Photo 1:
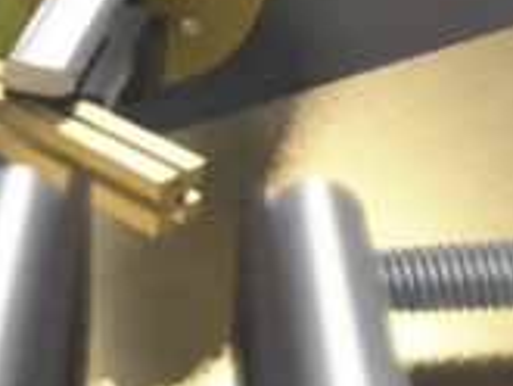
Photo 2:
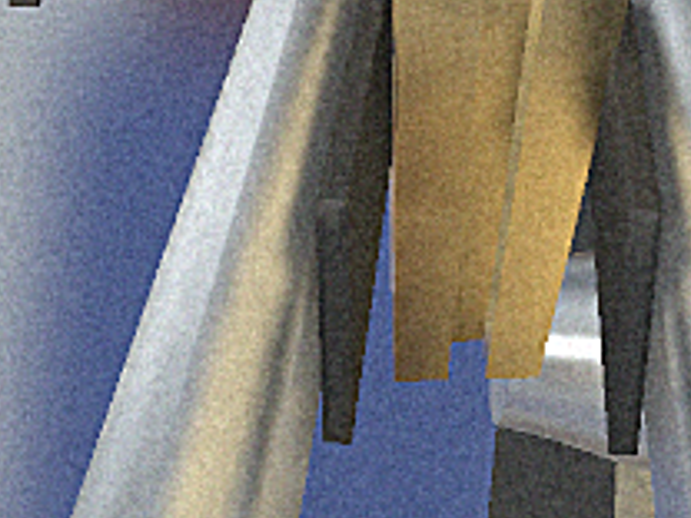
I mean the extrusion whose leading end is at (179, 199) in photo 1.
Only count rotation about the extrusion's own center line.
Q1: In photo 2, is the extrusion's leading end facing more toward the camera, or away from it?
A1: Away
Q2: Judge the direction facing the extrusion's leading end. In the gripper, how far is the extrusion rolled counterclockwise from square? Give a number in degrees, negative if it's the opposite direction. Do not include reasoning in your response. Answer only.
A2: -5
